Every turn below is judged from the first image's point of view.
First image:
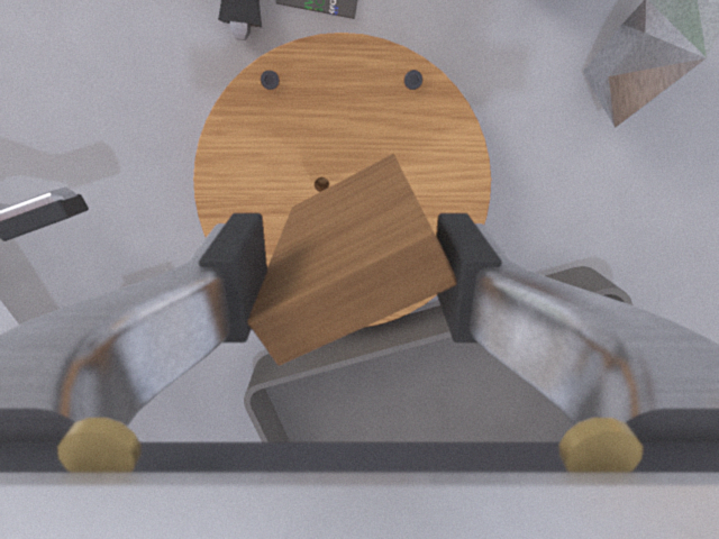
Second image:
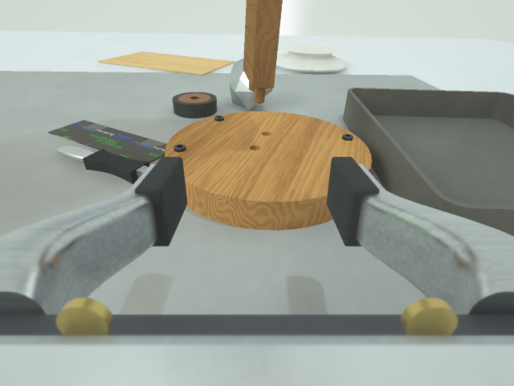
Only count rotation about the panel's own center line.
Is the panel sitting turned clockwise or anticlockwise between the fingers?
anticlockwise
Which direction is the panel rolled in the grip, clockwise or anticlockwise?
anticlockwise
